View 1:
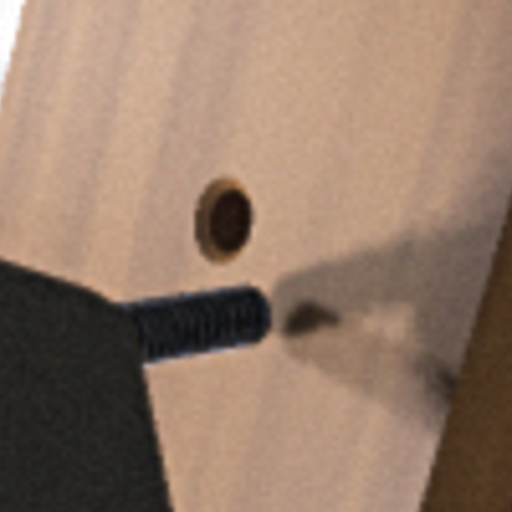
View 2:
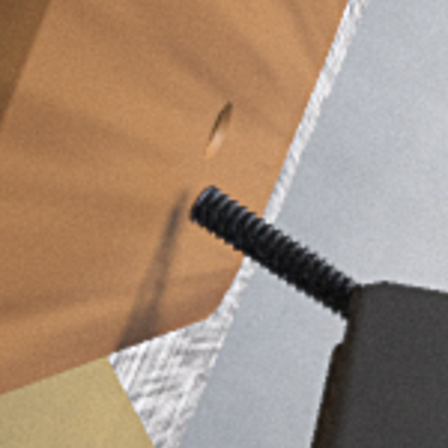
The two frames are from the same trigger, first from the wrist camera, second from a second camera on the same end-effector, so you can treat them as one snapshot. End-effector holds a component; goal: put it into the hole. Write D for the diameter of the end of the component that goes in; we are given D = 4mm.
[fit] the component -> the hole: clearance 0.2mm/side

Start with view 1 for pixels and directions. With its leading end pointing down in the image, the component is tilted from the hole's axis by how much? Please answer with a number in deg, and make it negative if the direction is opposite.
-8
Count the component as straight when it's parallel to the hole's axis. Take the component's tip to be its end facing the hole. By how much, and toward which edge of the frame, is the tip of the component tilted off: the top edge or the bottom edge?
8° toward the top edge
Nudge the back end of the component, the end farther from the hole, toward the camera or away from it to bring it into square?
Away from it
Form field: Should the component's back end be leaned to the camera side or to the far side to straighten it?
The back end should be leaned 9° to the far side.
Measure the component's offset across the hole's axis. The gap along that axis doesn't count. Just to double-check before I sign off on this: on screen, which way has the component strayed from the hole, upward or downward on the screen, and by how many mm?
Downward, 5.9 mm
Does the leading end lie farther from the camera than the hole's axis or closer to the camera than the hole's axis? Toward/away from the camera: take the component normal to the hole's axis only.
closer
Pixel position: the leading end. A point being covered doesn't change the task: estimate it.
(249, 314)
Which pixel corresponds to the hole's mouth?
(222, 220)
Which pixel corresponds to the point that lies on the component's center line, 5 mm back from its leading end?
(196, 323)
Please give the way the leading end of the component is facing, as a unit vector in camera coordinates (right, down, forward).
[0.75, -0.07, 0.66]
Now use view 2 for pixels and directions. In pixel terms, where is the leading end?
(200, 202)
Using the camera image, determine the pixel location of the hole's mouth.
(219, 130)
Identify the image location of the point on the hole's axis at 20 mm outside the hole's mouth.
(415, 212)
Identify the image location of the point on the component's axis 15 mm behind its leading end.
(339, 293)
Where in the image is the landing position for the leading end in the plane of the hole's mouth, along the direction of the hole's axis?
(181, 194)
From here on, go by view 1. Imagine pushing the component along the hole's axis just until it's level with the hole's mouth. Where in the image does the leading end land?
(271, 316)
